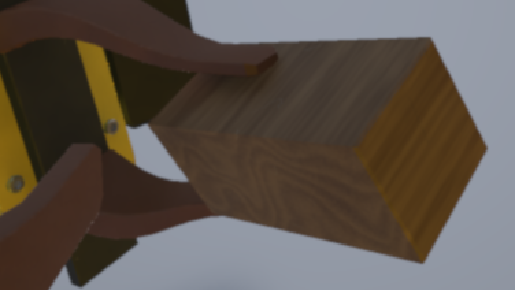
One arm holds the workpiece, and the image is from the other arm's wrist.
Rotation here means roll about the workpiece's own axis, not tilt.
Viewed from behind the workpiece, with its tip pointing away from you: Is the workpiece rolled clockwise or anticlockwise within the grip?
clockwise

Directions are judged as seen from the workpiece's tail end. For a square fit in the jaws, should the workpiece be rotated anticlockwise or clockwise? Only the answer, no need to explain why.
anticlockwise

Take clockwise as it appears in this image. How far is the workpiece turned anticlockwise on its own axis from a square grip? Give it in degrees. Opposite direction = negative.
17.1

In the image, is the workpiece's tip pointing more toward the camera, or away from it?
toward
